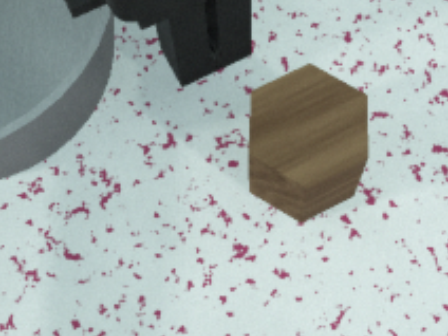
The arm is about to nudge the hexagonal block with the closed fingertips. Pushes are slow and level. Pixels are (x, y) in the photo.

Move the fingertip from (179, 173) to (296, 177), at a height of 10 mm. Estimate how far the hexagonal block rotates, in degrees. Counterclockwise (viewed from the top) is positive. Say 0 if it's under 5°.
32
